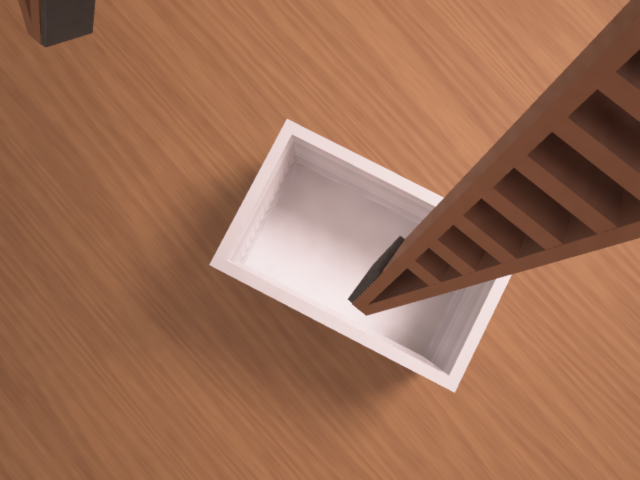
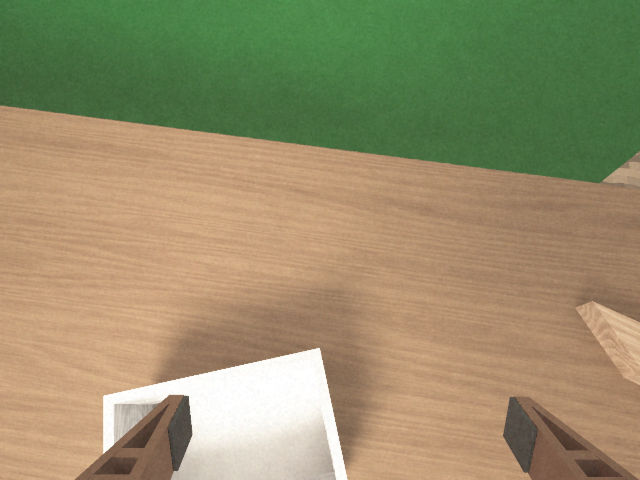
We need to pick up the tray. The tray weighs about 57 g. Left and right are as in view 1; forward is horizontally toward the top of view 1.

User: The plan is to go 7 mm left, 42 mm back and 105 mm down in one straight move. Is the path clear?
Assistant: No.
